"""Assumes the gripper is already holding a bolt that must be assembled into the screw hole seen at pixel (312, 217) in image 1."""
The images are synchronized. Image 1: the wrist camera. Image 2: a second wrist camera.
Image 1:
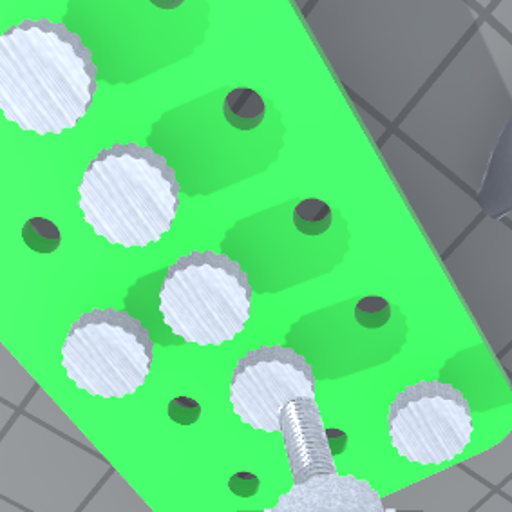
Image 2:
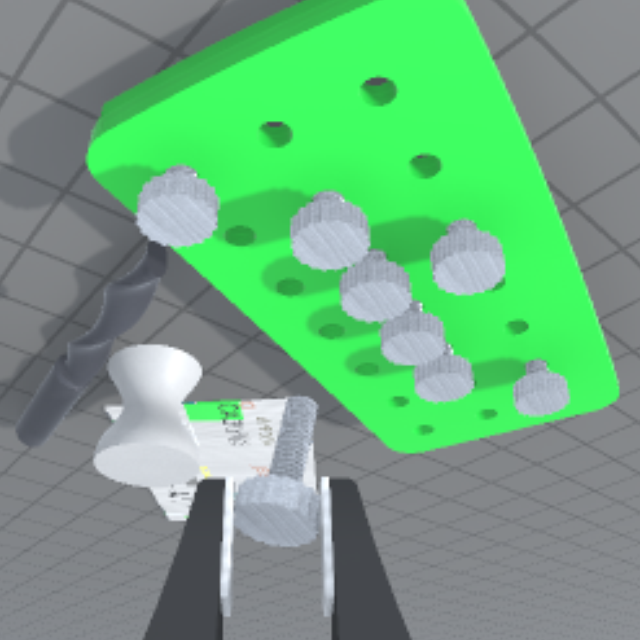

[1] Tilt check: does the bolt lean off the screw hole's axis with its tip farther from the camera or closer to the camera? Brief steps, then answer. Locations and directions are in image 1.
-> Tip at [297, 410]
10 mm back along its center line: [313, 470]
If it were straight, that would be at [295, 461]
The difference has a component of 10.2 px farther from the camera
At about 7.34 px/mm, that's 10.2 / 7.34 = 1.4 mm
Its tail end leans asin(1.4 / 10) = 8° that way, so its tip points closer to the camera
=> Closer

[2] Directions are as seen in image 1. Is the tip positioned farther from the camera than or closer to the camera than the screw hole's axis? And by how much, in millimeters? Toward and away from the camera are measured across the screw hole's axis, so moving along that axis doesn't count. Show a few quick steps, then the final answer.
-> Image 1: tip at [297, 410], screw hole at [312, 217]
Image 2: tip at [302, 405], screw hole at [289, 287]
Let g be the gap along the axis, d the offset away from image 1's camera, and s the offset to the right in image 1
s ≈ -0.9 mm
In image 1 it looks 22.0 mm out along the axis: 0.38 g + 0.92 d + 0.01 s = 22.0
In image 2 it looks 17.6 mm out along the axis: 0.8 g - 0.6 d - 0.04 s = 17.6
Solving: g = 30.5 mm, d = 11.3 mm
=> Farther, 11.3 mm

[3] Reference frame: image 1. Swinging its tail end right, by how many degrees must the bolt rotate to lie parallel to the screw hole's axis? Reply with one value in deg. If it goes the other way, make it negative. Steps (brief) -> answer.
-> Tip at [297, 410]
10 mm back along its center line: [313, 470]
If it were straight, that would be at [295, 461]
The difference has a component of 18.9 px right
At about 9.15 px/mm, that's 18.9 / 9.15 = 2.1 mm
Its tail end leans asin(2.1 / 10) = 12° that way, so its tip points left
=> -12

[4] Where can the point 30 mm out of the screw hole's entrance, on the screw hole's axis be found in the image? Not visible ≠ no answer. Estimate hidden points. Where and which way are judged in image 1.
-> [308, 324]

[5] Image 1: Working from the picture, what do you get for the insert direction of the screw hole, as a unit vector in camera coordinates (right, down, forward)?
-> [0.00, -0.60, 0.80]

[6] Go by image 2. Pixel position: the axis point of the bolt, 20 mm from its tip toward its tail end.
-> [275, 520]

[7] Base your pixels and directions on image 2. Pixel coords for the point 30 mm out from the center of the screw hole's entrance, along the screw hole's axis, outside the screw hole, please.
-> [291, 435]

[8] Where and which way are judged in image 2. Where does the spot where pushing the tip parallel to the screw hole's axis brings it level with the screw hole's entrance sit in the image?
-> [299, 248]

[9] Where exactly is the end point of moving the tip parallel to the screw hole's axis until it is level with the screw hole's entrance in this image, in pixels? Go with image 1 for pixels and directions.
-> [303, 291]
